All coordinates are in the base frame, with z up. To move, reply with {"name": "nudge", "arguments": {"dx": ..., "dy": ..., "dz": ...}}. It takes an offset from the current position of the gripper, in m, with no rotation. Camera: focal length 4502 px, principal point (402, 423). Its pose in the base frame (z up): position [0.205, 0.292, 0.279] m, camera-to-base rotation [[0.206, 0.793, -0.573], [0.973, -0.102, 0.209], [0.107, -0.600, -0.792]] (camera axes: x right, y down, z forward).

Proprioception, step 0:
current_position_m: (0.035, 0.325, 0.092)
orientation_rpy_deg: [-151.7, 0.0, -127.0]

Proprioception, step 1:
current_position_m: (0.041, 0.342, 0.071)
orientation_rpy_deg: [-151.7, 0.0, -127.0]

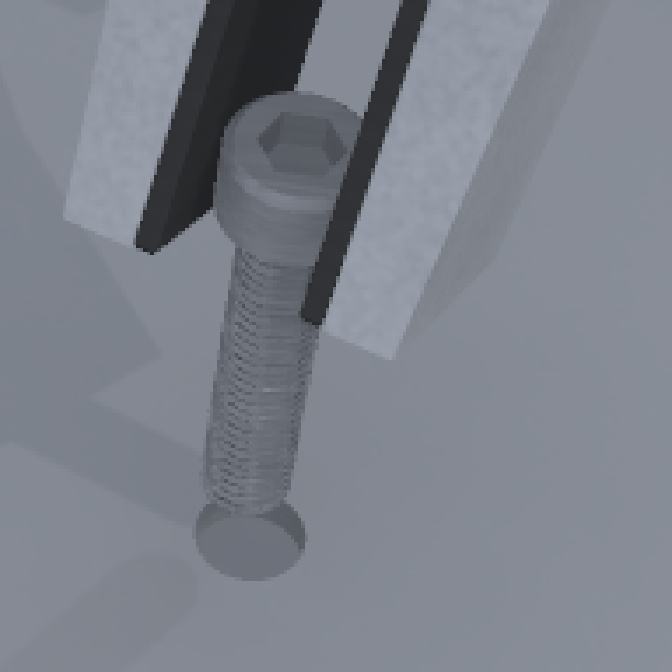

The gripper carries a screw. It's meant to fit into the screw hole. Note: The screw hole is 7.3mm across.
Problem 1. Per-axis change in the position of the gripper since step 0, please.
(0.006, 0.017, -0.021)
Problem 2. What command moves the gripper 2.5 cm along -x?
{"name": "nudge", "arguments": {"dx": -0.025, "dy": 0.000, "dz": 0.000}}
